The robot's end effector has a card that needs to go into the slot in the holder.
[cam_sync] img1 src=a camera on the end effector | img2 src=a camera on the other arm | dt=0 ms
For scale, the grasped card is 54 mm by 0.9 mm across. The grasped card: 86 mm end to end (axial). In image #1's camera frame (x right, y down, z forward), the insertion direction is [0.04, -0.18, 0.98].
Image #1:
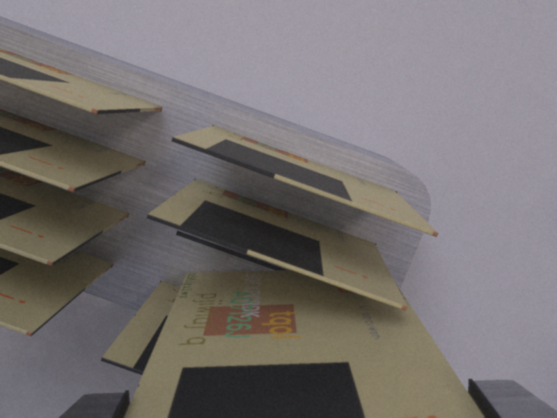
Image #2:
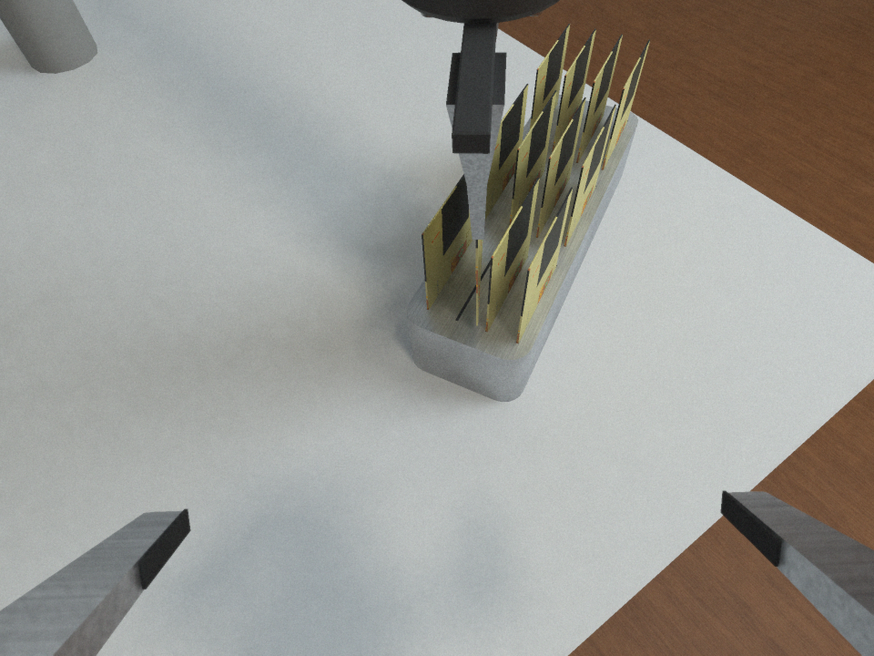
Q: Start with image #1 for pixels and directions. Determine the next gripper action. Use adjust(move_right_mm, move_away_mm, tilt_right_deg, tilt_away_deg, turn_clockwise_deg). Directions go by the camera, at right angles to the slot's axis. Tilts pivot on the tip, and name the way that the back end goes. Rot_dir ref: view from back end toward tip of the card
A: adjust(-5.8, 1.4, -4, -1, 21)
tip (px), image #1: x=286, y=271
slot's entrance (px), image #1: x=266, y=264
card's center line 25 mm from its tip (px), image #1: x=289, y=304
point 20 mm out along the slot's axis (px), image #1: x=261, y=286
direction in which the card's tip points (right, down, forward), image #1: [-0.02, -0.20, 0.98]
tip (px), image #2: x=479, y=280
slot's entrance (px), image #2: x=479, y=281
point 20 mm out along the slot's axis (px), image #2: x=480, y=254
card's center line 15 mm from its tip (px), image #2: x=479, y=260
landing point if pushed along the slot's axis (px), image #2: x=479, y=290
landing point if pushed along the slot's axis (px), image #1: x=287, y=263
